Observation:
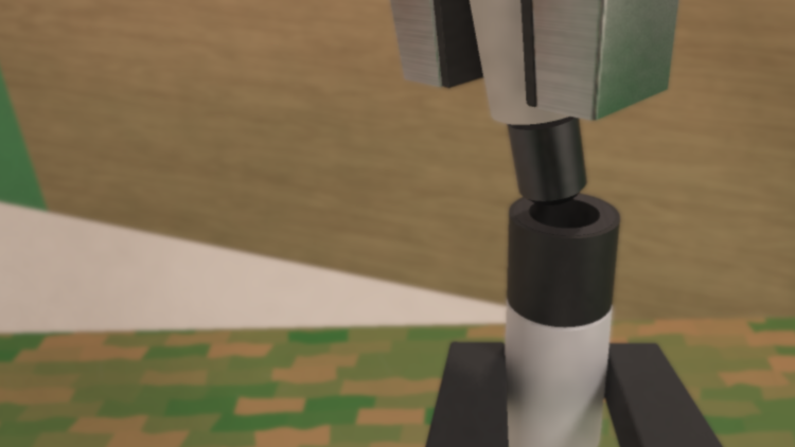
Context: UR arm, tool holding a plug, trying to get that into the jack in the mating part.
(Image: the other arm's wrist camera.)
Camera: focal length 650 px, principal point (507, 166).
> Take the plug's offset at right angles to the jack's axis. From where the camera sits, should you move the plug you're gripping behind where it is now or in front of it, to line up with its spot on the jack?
Behind

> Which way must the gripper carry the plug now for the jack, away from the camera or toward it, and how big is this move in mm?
Away from the camera, 1.9 mm.

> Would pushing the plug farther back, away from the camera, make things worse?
No

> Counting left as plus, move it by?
-1.7 mm

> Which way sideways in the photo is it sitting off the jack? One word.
left

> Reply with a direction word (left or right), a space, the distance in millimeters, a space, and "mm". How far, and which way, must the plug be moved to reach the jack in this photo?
right 1.7 mm

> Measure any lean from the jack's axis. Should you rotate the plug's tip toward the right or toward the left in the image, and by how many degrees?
Toward the left, 10°

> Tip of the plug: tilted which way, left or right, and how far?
10° to the right

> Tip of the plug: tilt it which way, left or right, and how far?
10° to the left

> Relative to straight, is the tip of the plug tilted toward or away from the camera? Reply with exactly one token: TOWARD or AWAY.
AWAY

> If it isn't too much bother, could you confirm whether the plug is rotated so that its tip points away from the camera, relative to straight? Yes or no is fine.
Yes

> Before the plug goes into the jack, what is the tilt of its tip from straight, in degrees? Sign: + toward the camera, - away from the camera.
-3°
